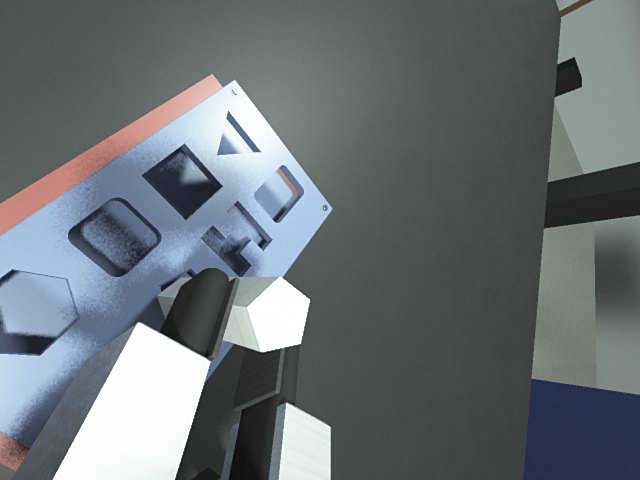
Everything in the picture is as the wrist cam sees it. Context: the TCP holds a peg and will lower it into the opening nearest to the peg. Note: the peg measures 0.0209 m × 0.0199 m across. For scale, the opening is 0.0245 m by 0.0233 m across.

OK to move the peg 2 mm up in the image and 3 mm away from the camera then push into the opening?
Not yet. Swing the peg's rear end 3 degrees up in the image, pivoting on its tip. Twist it 9 degrees clockwise, as seen from its rear end. Then make that move, and slide it straight in.
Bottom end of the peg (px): (180, 300)
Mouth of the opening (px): (186, 297)
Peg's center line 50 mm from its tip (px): (226, 307)
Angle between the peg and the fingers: 58 degrees
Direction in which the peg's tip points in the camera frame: [-0.66, 0.10, 0.75]
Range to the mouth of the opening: 18.2 cm
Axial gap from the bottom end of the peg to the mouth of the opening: 2 mm
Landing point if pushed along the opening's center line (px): (179, 300)
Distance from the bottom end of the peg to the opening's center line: 4 mm
